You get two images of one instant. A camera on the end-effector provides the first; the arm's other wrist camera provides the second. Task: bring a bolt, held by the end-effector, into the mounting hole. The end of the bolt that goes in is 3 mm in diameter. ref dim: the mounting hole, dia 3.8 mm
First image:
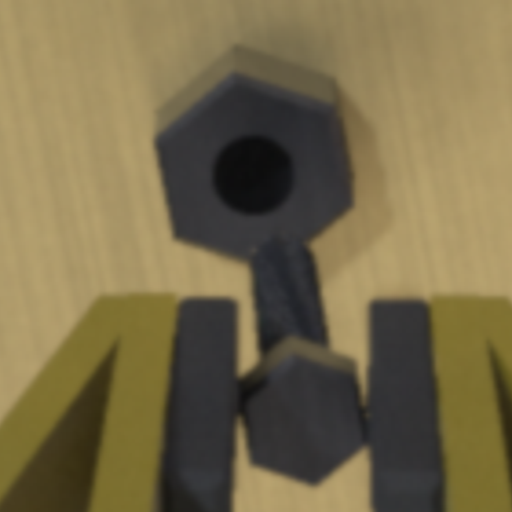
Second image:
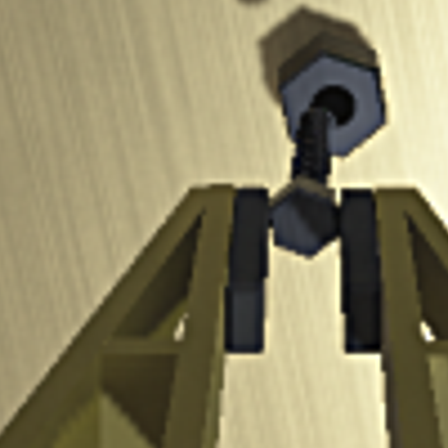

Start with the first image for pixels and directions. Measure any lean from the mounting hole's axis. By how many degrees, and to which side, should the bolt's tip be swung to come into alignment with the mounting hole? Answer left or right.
3 degrees, right
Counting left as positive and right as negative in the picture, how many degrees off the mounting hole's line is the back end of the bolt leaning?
-3°
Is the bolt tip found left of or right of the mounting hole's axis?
right
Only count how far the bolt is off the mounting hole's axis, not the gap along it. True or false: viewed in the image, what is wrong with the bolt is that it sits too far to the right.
True
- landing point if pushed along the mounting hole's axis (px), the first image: [284, 208]
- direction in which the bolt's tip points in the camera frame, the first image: [-0.06, -0.14, 0.99]
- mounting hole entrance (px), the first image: [253, 175]
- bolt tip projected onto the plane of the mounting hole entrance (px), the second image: [316, 88]
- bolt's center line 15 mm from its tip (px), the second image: [306, 199]
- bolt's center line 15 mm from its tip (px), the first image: [299, 384]
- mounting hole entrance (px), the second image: [333, 106]
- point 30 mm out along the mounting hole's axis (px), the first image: [239, 406]
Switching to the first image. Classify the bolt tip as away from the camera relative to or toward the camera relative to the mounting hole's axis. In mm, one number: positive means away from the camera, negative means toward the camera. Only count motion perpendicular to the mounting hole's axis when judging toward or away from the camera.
1.5
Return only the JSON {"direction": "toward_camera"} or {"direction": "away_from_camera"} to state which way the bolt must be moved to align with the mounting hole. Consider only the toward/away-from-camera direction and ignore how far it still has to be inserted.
{"direction": "toward_camera"}
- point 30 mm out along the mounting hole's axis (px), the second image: [339, 261]
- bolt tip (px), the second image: [316, 124]
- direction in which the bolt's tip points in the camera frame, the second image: [0.04, -0.21, 0.98]
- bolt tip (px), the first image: [282, 264]
